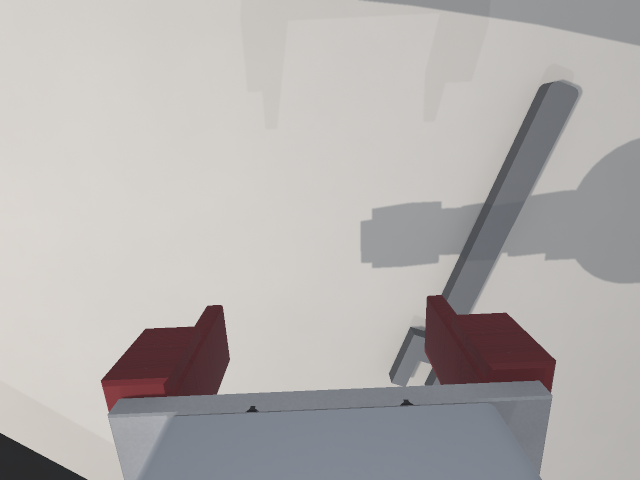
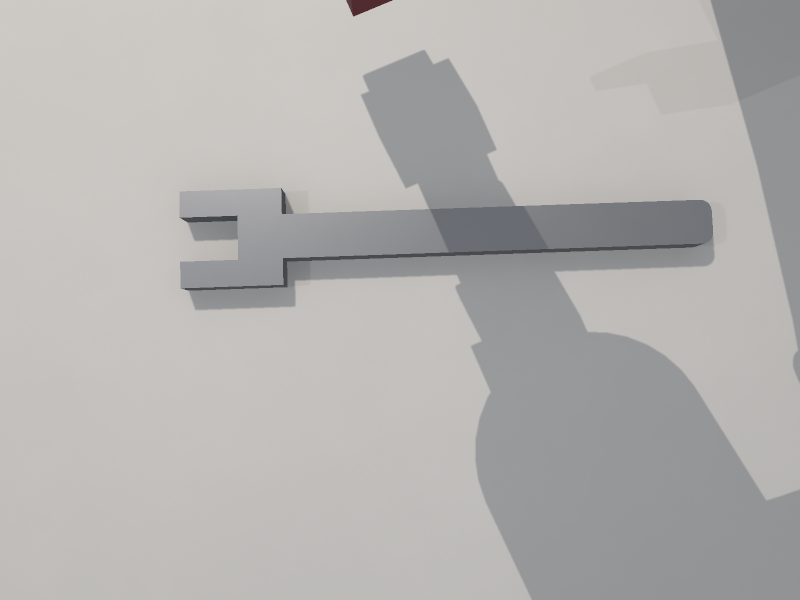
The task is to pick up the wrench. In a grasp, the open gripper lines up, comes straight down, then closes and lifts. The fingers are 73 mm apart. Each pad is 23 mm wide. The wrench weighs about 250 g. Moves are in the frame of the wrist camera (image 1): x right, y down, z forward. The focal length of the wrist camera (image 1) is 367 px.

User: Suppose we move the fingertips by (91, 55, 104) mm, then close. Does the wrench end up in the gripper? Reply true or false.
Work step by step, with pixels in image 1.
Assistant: Open fingertips: (407, 377) and (519, 372)
Their height above the table: 3 mm
Way in: a finger hits the wrench at (408, 368).
Answer: false
